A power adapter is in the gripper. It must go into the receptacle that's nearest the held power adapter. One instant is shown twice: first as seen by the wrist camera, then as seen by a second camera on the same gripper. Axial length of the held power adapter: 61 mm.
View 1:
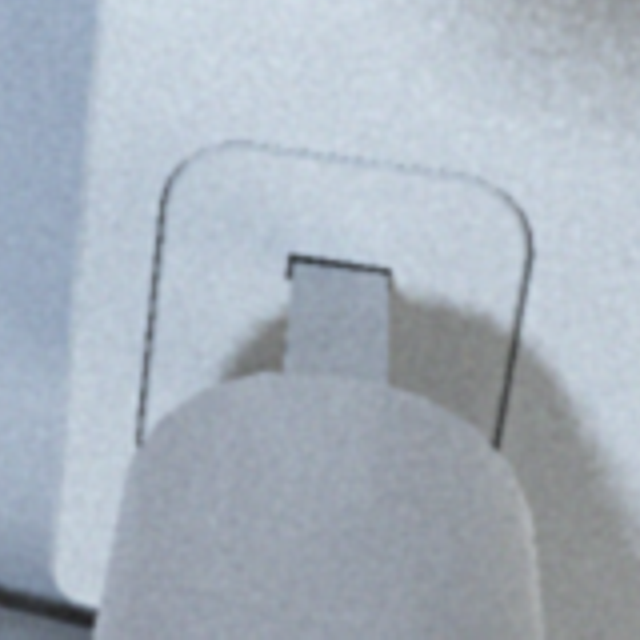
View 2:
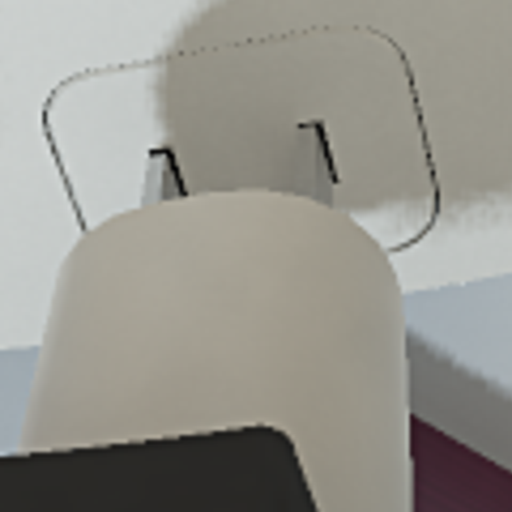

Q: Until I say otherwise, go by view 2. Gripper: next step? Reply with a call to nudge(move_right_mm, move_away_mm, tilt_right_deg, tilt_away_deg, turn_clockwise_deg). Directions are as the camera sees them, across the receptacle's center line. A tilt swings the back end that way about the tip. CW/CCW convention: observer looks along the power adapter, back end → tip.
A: nudge(0.2, 0.1, 0, 0, 1)
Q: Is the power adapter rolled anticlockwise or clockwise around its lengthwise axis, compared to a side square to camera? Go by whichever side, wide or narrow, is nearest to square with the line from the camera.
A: Anticlockwise
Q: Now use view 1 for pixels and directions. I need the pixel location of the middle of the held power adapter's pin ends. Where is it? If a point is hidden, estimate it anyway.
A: (329, 353)
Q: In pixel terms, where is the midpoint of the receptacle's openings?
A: (327, 353)
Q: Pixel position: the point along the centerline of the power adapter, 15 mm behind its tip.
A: (322, 516)
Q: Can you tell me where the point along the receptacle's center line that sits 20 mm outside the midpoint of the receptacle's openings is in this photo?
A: (316, 580)
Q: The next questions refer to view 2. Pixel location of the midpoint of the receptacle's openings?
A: (243, 167)
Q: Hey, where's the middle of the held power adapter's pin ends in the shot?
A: (241, 168)
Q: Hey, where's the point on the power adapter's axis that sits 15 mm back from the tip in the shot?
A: (231, 287)
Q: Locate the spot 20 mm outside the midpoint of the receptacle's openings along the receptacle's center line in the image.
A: (230, 331)
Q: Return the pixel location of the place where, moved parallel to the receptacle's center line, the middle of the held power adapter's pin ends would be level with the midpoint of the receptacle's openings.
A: (241, 166)
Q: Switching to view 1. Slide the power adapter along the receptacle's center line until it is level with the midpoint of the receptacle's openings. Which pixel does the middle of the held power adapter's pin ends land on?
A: (329, 351)
